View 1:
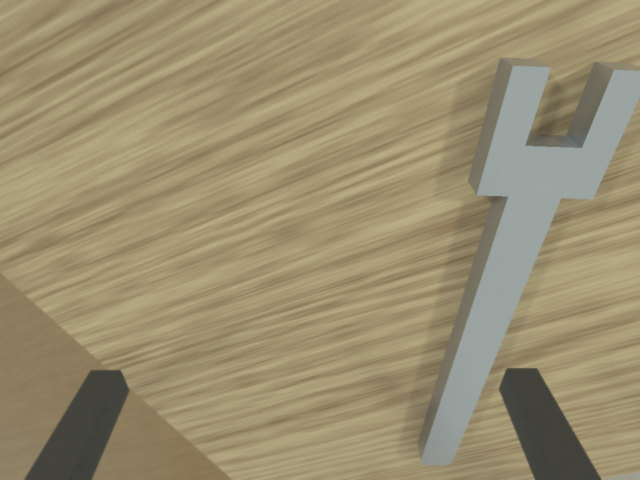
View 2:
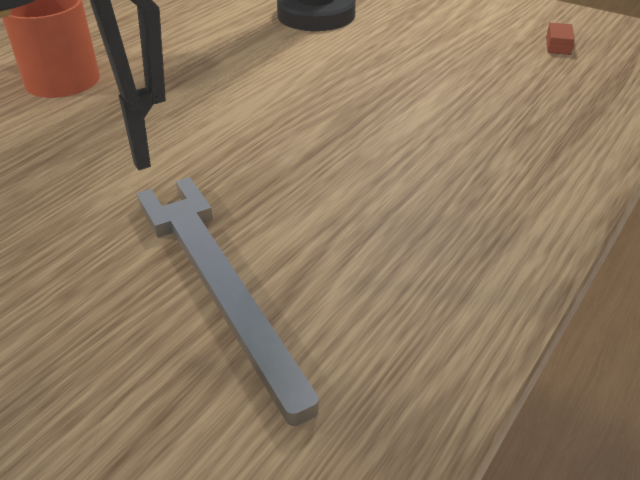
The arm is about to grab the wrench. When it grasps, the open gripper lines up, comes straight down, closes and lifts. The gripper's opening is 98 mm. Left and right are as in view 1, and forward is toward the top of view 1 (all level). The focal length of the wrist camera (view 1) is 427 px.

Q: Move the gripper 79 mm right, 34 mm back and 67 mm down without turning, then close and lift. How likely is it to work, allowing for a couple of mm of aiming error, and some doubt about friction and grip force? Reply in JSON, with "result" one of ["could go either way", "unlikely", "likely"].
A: {"result": "likely"}

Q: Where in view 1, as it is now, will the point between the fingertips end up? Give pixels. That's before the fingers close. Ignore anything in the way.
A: (497, 300)

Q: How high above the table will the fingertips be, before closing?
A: 8 mm
